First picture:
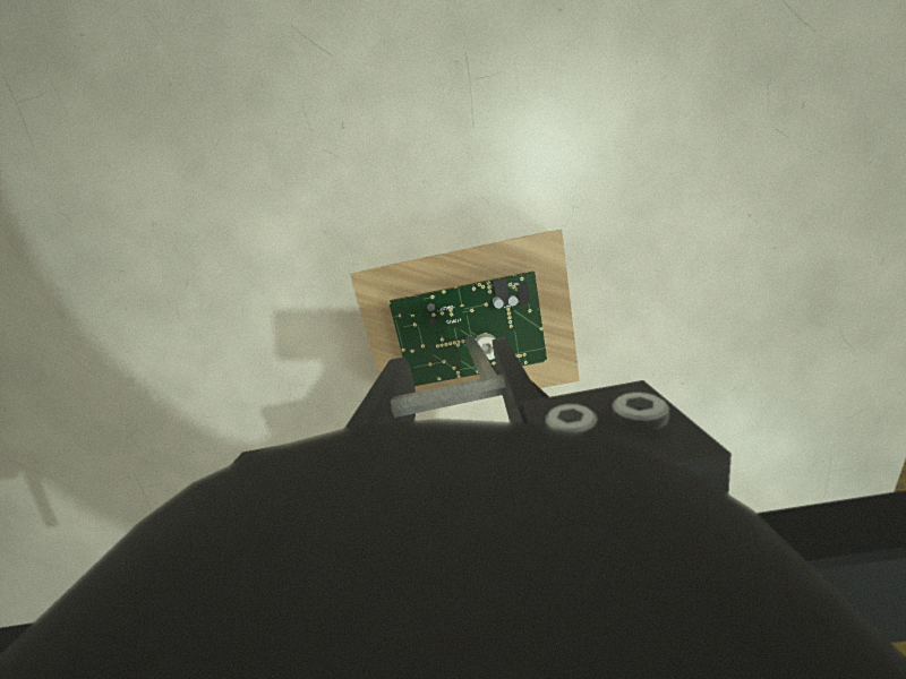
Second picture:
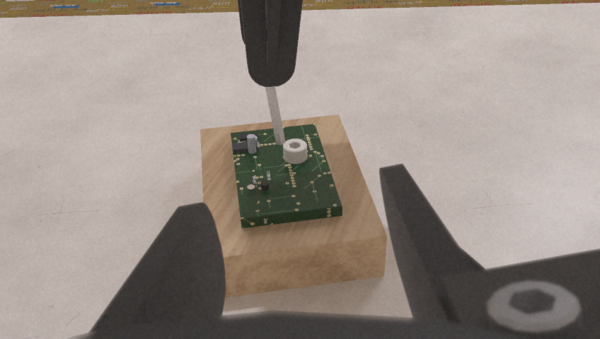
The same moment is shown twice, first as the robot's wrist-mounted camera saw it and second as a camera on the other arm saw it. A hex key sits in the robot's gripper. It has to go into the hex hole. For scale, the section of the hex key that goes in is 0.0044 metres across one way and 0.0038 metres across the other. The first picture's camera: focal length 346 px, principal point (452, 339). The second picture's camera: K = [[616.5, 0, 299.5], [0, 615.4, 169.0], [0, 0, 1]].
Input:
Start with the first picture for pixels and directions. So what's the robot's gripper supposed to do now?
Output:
Tilt the hex key's back end 4° to the left and 6° further from the camera, pivoting on its tip. Shift the hex key 5.5 mm to the right and 6.6 mm further from the camera. Then guide it straight in.
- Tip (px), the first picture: (470, 340)
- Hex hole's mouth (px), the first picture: (486, 349)
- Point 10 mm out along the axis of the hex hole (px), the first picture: (488, 356)
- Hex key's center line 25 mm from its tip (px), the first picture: (476, 352)
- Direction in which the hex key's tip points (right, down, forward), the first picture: [-0.03, -0.15, 0.99]
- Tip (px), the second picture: (280, 142)
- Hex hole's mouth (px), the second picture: (294, 144)
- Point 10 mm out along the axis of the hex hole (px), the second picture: (294, 124)
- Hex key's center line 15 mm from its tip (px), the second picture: (274, 110)
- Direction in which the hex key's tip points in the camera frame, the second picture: [0.15, 0.83, 0.54]
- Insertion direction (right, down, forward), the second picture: [0.03, 0.81, 0.59]
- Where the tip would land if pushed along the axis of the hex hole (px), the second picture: (281, 153)
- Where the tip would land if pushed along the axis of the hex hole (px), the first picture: (470, 336)
